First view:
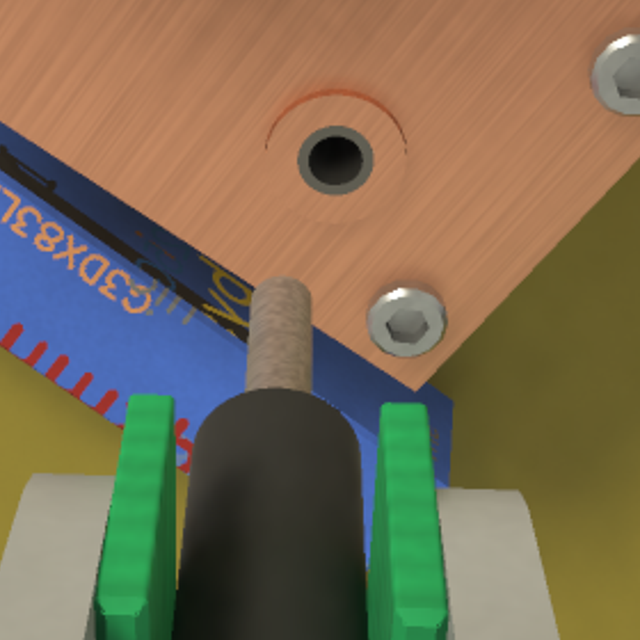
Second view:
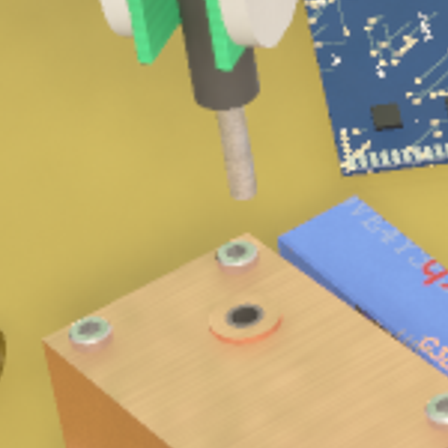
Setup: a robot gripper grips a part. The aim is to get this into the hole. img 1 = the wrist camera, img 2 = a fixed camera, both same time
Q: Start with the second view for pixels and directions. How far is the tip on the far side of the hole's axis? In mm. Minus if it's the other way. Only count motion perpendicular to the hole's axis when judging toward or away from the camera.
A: -2.7

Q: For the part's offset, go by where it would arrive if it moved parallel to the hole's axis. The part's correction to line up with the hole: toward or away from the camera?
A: Away

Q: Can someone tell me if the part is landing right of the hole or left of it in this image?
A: It's landing right of it.

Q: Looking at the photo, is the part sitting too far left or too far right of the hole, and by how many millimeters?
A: Too far right, 3.0 mm
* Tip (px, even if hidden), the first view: (281, 298)
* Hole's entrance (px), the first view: (335, 160)
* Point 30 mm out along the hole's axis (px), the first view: (341, 367)
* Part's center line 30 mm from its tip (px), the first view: (271, 598)
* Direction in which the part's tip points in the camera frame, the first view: [0.05, -0.53, 0.85]
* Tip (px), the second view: (244, 195)
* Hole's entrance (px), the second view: (244, 316)
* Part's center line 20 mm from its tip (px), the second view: (225, 80)
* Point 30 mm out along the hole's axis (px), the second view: (216, 152)
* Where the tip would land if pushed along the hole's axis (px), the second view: (266, 322)
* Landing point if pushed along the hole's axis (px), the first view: (286, 146)

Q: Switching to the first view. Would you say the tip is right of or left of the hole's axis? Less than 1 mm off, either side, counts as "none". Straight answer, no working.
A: Left

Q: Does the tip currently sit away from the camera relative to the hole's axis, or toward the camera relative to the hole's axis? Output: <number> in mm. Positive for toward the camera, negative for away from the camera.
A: 1.2

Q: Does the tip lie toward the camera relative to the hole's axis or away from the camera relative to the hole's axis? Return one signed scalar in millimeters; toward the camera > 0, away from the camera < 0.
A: 1.2
